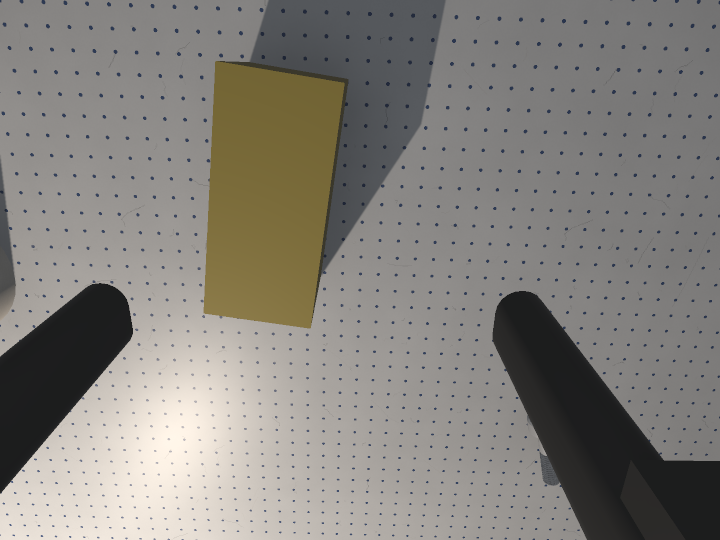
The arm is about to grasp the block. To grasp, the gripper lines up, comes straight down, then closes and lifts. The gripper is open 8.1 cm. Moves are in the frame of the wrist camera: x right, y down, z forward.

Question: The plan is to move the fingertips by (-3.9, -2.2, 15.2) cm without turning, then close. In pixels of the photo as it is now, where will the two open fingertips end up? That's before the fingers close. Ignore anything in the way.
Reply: (190, 247) and (343, 250)

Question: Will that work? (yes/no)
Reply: yes
